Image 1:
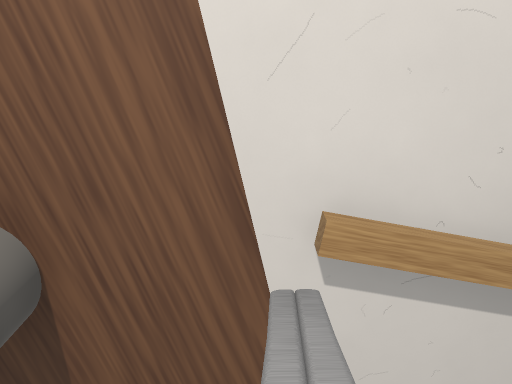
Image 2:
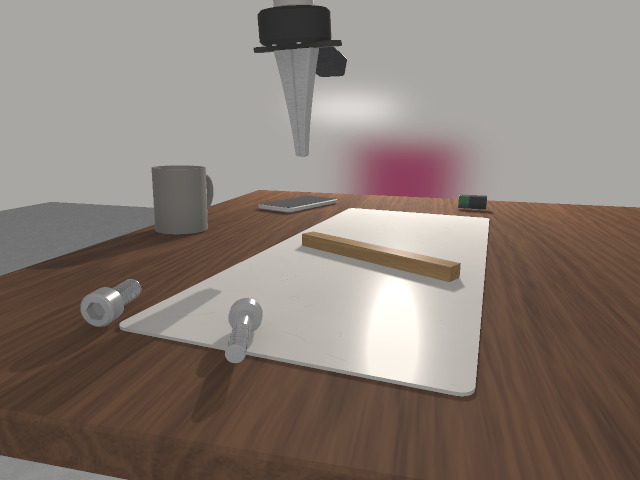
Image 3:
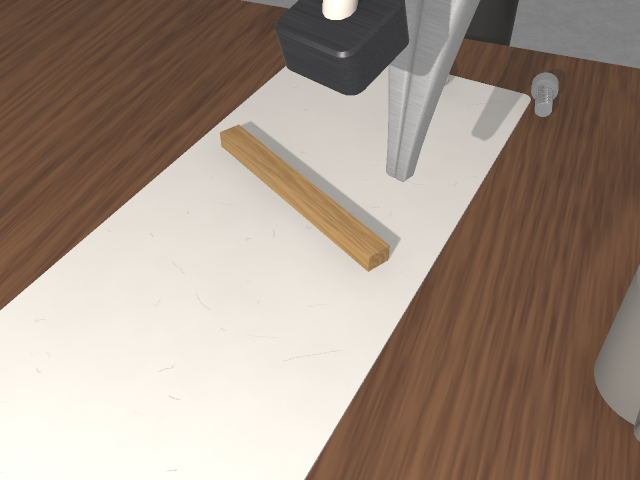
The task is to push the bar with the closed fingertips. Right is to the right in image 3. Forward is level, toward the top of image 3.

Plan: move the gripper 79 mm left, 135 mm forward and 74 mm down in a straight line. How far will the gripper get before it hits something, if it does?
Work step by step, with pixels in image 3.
Path of the gripper's tip: (399, 175) to (280, 145)
Height above the table: 106 mm to 32 mm
Nothing is in the way.
Answer: All the way
